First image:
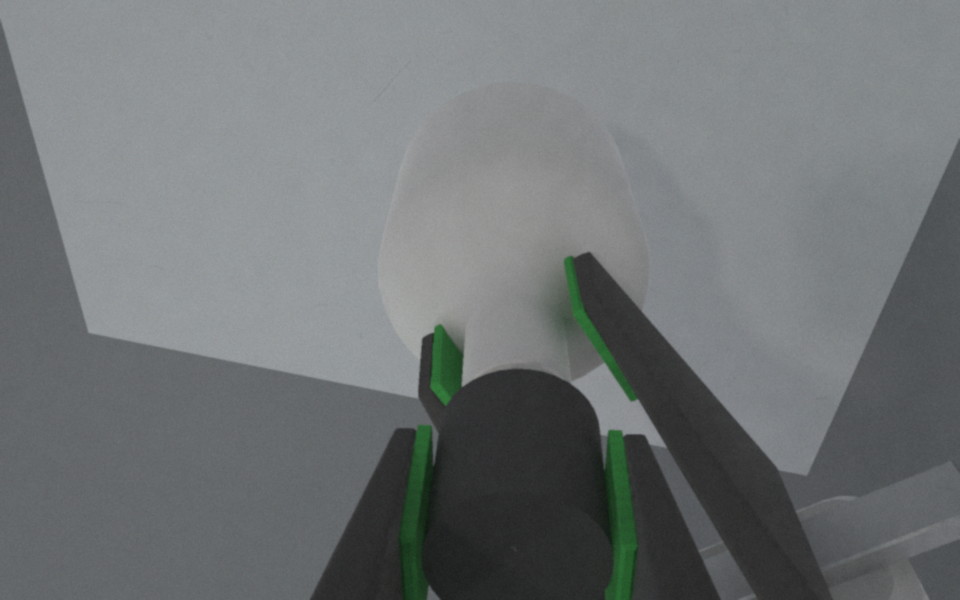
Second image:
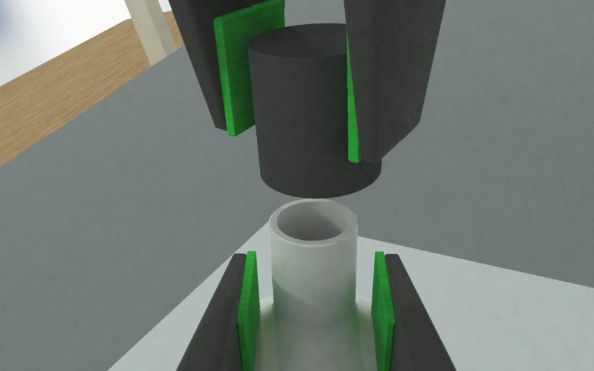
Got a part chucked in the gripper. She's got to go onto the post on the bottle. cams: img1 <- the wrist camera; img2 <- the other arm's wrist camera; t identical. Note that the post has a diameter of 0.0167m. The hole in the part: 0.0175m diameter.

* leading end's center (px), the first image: (519, 433)
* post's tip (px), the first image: (517, 408)
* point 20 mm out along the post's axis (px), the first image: (519, 501)
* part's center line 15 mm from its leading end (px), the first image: (517, 510)
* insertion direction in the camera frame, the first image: [0.03, -0.50, 0.86]
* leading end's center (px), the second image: (320, 169)
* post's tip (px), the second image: (313, 220)
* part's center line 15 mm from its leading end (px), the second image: (317, 90)
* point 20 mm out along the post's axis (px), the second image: (311, 120)
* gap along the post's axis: 9 mm
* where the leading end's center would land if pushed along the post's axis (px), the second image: (320, 213)
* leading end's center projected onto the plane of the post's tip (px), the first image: (518, 393)

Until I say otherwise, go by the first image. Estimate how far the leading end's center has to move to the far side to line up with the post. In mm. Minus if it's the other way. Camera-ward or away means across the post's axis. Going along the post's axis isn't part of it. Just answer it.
3

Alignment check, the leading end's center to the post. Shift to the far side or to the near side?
far side

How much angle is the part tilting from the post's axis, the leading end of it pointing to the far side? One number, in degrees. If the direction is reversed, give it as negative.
0

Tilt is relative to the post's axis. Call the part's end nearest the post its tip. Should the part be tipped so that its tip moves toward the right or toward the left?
Its tip should move toward the left.

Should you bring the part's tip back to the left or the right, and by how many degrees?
The left, 2°

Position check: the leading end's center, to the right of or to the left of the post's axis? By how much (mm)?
0 mm

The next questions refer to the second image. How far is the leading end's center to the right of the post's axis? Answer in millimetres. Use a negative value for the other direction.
1
